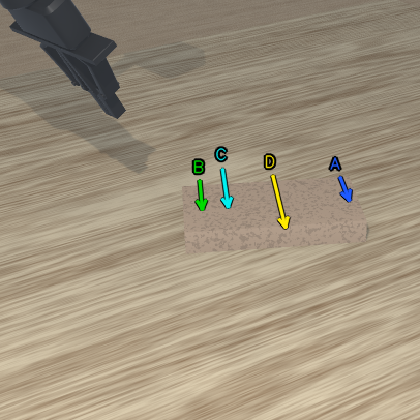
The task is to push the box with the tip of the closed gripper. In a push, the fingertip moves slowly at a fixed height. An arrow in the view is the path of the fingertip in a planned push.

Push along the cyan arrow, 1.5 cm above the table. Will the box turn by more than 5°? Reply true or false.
true

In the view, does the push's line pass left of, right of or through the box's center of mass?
Left of it

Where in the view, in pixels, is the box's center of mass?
[271, 213]

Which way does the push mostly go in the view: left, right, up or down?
down
